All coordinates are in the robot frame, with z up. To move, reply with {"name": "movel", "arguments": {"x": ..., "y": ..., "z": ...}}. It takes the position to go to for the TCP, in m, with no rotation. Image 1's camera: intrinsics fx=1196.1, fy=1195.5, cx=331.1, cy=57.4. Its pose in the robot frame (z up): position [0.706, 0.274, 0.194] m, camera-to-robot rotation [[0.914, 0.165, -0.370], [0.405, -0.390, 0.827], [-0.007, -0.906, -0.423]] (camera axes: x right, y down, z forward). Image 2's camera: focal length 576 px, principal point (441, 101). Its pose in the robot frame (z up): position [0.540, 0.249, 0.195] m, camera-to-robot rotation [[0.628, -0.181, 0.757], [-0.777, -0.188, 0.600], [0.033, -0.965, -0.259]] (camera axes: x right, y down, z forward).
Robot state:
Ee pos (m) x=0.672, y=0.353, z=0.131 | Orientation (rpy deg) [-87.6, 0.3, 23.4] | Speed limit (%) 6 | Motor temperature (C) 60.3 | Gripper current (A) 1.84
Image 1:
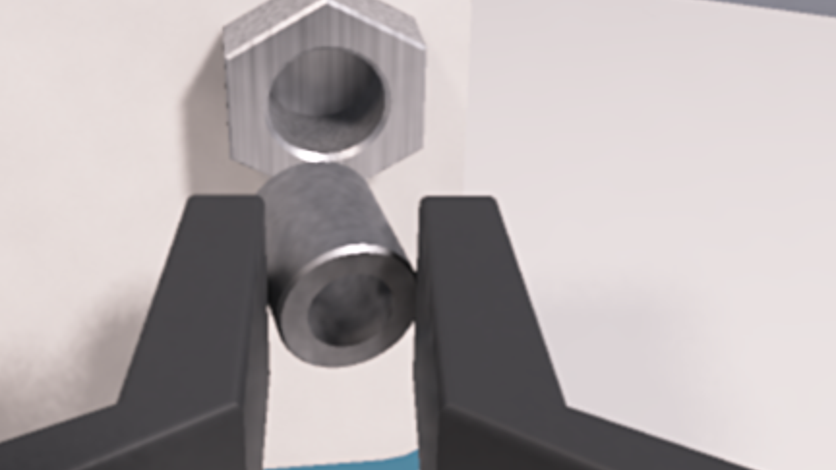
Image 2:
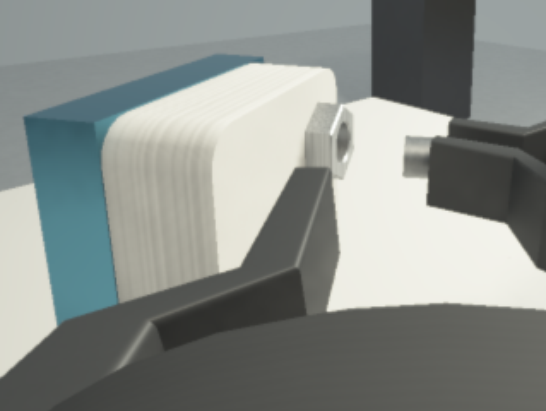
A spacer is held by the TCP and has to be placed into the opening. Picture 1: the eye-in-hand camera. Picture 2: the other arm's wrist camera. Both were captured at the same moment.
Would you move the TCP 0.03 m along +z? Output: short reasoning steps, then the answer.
Now at x=0.672, y=0.353, z=0.131
Move by x=0.000, y=0.000, z=0.030
x: 0.672 + 0.000 = 0.672
y: 0.353 + 0.000 = 0.353
z: 0.131 + 0.030 = 0.161
Answer: {"name": "movel", "arguments": {"x": 0.672, "y": 0.353, "z": 0.161}}
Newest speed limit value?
6%
